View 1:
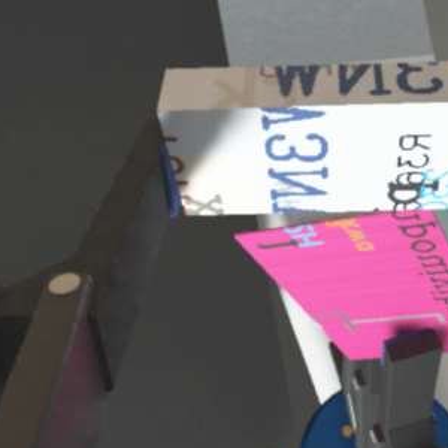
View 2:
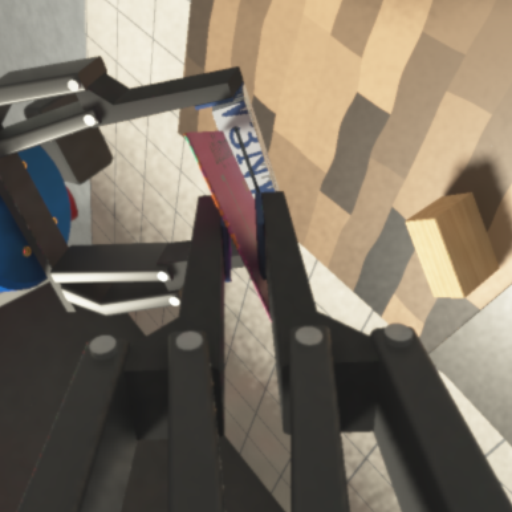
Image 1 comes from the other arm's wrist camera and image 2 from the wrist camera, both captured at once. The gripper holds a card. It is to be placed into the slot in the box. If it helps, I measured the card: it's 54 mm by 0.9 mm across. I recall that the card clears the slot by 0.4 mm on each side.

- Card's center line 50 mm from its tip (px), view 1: (389, 307)
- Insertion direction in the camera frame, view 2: [0.00, -0.46, 0.89]
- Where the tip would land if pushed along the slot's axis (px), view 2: (250, 184)
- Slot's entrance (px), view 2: (257, 189)
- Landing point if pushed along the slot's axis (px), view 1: (325, 196)
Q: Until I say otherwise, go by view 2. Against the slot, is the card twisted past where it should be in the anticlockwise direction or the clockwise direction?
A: anticlockwise
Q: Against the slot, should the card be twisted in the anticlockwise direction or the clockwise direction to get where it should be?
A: clockwise
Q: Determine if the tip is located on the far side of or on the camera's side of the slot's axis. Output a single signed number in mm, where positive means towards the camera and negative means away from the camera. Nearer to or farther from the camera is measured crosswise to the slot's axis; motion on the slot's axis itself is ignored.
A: 2.3
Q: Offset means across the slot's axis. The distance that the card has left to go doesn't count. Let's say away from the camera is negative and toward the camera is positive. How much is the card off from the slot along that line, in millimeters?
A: +2.3 mm
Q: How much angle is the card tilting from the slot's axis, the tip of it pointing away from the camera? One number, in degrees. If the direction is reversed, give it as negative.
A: 22
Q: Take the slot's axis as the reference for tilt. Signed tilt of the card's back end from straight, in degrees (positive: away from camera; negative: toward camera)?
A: -22°
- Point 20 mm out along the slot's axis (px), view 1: (316, 237)
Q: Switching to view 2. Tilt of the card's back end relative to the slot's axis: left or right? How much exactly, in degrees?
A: Left, 3°
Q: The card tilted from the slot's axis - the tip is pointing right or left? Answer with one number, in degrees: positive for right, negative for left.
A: 3
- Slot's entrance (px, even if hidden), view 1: (314, 190)
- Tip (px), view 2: (252, 197)
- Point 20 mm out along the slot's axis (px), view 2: (261, 214)
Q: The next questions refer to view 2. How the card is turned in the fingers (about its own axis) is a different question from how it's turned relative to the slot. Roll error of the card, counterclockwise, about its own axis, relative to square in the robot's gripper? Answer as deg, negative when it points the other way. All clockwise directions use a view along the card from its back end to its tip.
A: 22
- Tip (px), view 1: (326, 221)
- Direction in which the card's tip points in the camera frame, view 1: [-0.40, -0.63, -0.67]
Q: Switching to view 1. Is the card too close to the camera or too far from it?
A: Too close
